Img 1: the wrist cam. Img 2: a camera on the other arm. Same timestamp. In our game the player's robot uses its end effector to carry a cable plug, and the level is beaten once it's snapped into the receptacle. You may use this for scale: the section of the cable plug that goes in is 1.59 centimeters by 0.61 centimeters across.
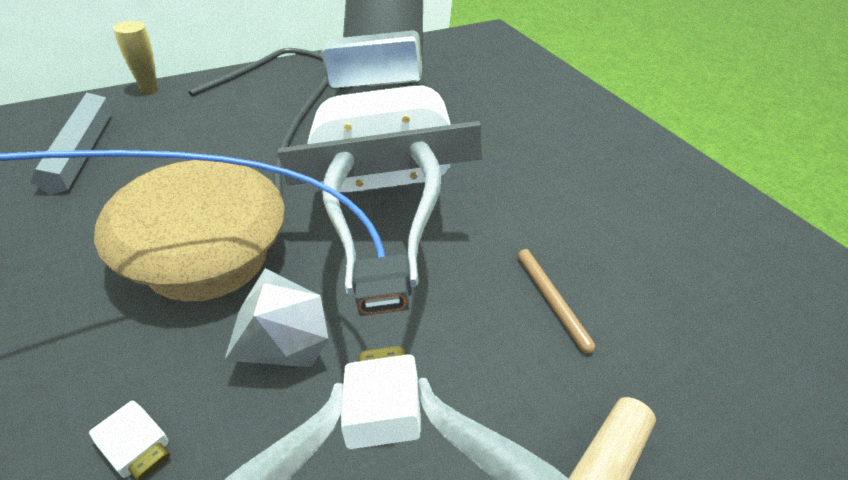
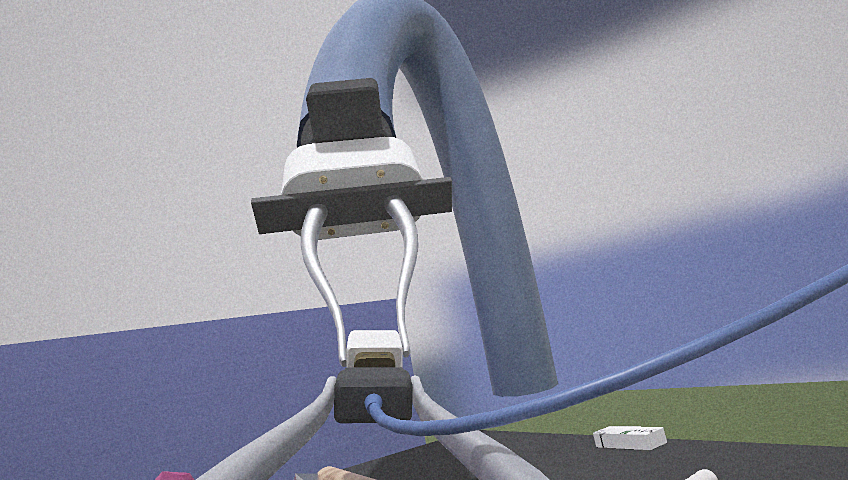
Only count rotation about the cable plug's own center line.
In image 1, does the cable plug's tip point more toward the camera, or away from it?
Away

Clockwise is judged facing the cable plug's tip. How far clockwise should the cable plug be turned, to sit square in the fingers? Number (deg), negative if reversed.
-8
